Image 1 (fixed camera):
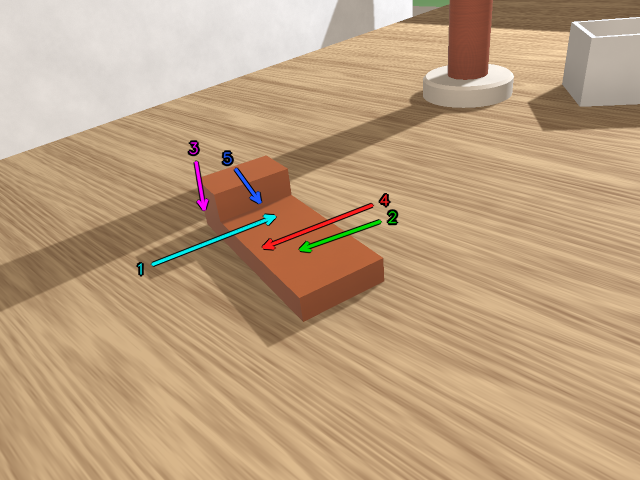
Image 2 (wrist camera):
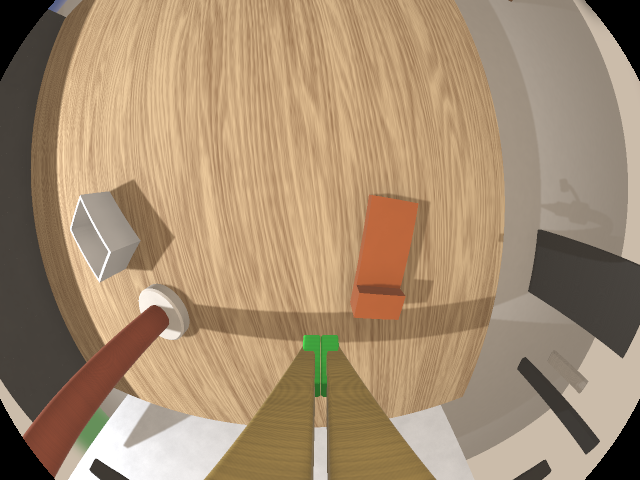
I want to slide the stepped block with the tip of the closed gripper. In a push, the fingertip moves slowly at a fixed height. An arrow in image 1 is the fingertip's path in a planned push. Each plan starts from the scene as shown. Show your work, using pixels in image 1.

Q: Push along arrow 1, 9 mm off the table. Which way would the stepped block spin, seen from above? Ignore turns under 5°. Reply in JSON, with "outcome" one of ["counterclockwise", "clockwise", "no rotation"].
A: Center of mass: [274, 226]
Path: [153, 264] to [273, 216]
Looking along the push, its line passes 16 mm left of the center of mass.
Pushing on the left turns it clockwise.
Answer: {"outcome": "clockwise"}

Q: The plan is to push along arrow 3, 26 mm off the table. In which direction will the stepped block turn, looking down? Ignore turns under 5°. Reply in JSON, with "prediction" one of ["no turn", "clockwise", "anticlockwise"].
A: Center of mass: [274, 226]
Path: [196, 162] to [203, 208]
Looking along the push, its line passes 40 mm right of the center of mass.
Pushing on the right turns it counterclockwise.
Answer: {"prediction": "anticlockwise"}
